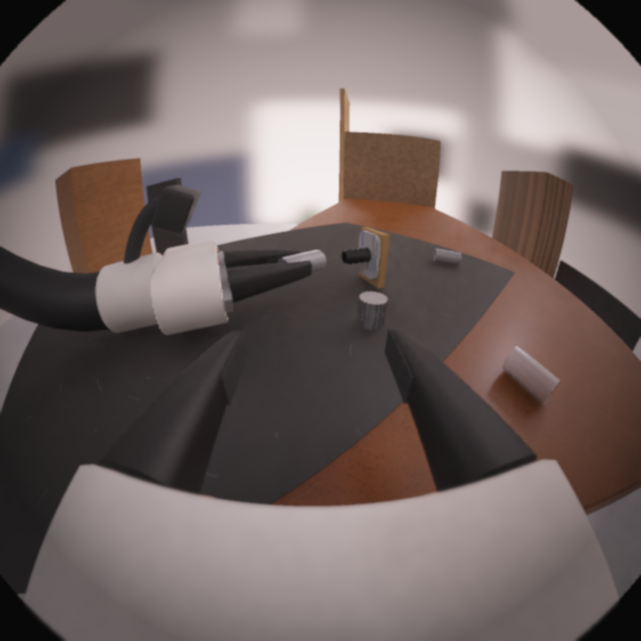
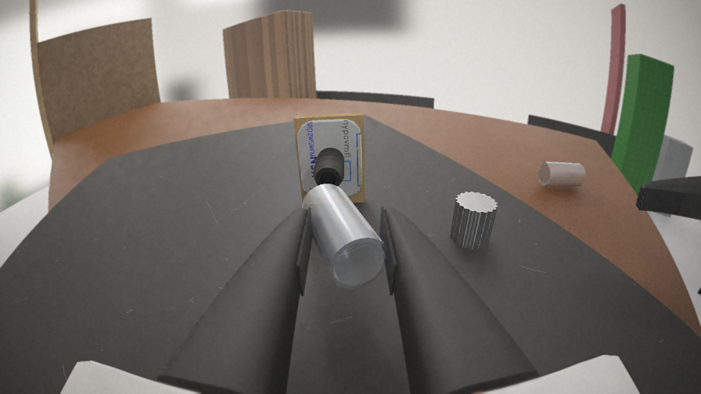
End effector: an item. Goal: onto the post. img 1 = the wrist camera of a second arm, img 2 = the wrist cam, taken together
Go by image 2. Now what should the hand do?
Swing the item's back end 18.0° to the left and 3.9° further from the camera, pivoting on its leading end. Then push it straight on.
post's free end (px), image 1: (344, 257)
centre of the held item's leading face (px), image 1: (319, 259)
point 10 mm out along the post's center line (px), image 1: (335, 258)
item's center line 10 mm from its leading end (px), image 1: (311, 261)
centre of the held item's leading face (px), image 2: (324, 205)
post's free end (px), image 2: (328, 179)
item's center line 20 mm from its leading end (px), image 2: (338, 229)
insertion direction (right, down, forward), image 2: [-0.02, -0.46, 0.89]
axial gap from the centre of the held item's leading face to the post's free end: 27.4 mm
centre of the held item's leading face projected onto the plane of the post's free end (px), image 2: (328, 179)
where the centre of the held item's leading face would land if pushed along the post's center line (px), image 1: (344, 257)
